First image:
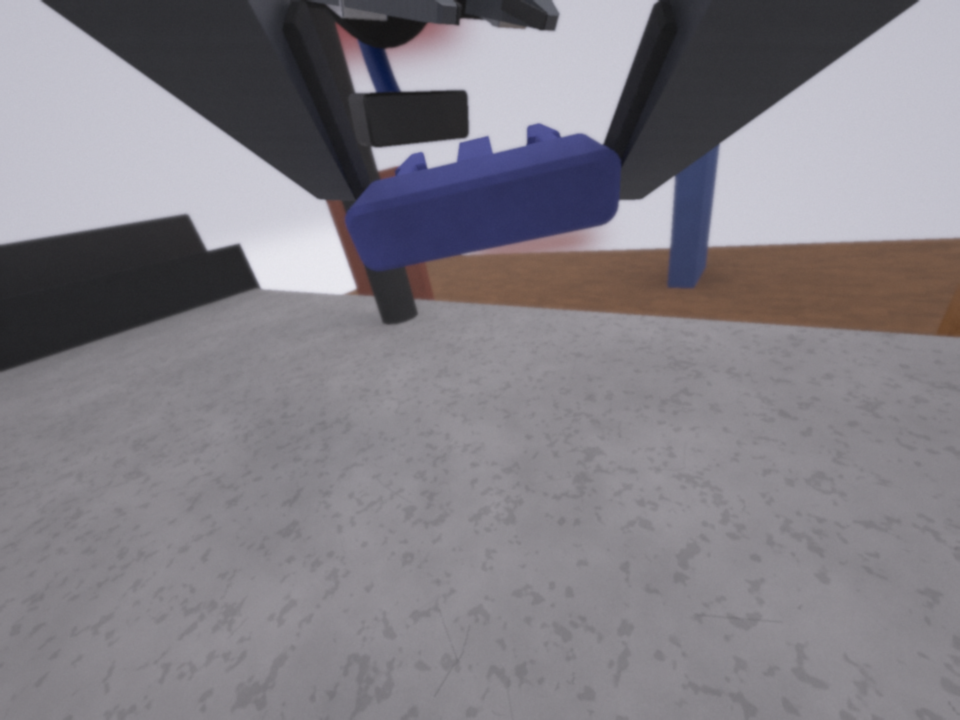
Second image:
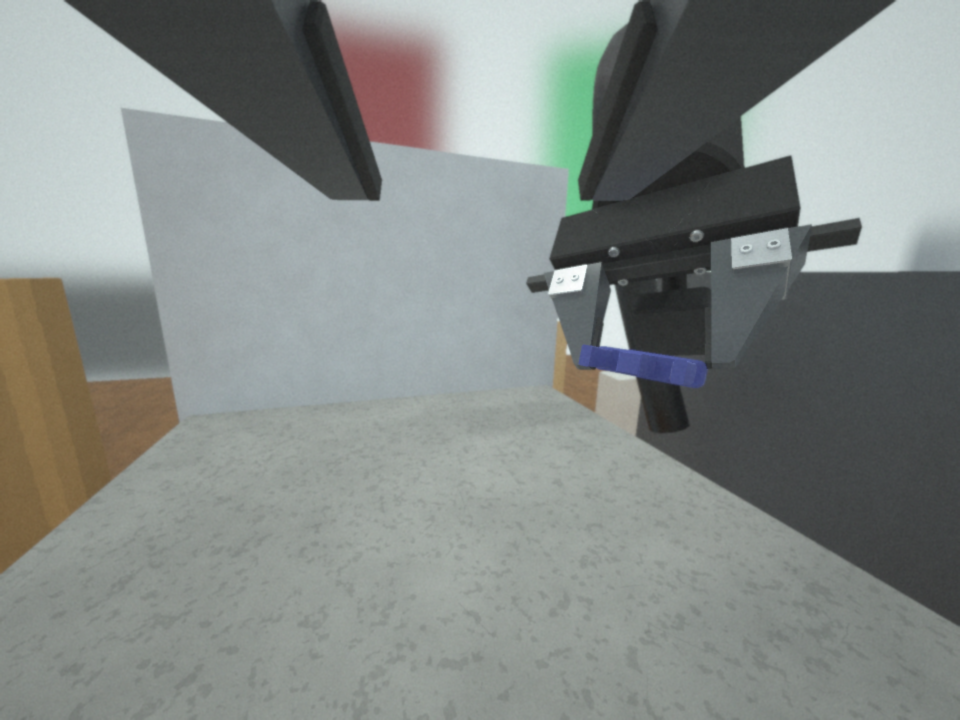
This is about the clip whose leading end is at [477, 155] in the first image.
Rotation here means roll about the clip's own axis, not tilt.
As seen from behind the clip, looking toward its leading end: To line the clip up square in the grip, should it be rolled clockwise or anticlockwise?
clockwise
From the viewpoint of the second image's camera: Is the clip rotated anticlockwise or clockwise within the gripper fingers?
clockwise
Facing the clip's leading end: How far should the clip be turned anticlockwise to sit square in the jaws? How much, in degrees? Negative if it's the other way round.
+12
